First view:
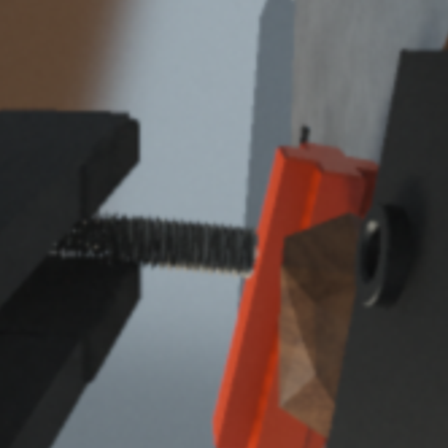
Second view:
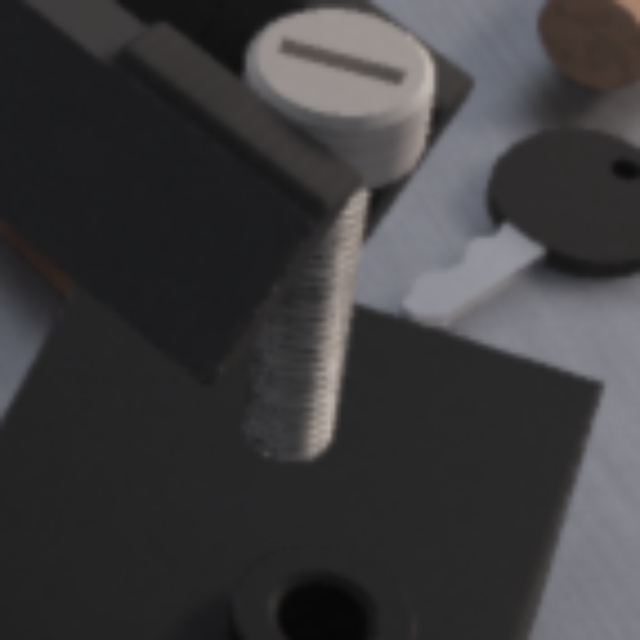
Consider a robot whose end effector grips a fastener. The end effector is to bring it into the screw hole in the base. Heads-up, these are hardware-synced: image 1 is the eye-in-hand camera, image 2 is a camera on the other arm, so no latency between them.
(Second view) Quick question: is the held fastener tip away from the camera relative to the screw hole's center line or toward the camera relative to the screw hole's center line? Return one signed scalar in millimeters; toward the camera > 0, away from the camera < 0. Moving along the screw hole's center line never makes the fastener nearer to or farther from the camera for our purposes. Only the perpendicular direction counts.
-2.2
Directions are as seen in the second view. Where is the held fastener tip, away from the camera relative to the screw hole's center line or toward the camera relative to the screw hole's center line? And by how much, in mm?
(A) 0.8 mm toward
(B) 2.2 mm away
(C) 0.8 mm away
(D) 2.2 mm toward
B
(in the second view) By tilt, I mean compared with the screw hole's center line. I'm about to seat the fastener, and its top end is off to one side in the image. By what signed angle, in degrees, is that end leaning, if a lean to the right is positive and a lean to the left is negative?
-2°
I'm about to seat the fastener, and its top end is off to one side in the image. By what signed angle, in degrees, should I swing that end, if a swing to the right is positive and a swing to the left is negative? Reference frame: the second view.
2°
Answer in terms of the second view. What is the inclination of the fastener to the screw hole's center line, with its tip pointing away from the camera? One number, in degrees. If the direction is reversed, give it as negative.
-1
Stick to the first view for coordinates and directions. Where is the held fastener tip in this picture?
(252, 252)
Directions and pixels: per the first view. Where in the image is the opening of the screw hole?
(370, 252)
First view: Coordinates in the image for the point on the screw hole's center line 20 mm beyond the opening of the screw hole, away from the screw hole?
(259, 237)
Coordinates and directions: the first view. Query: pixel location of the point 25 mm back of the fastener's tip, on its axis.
(91, 235)
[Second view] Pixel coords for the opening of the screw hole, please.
(323, 614)
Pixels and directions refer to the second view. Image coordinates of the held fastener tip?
(287, 431)
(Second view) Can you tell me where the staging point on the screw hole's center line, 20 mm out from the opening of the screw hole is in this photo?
(352, 479)
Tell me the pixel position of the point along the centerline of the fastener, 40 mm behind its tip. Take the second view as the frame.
(335, 103)
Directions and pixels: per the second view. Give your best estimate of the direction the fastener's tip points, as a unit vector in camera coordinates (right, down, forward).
[0.05, 0.76, 0.64]
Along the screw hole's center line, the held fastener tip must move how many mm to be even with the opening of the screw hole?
21.9 mm
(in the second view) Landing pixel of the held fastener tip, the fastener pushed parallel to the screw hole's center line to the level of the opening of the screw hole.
(259, 580)
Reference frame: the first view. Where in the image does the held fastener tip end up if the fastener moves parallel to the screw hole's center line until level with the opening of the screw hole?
(380, 269)
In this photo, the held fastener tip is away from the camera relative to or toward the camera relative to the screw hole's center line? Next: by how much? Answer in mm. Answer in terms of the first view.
Toward, 6.4 mm
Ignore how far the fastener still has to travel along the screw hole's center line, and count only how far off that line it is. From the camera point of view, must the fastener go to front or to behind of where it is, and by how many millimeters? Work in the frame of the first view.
To behind, 6.4 mm
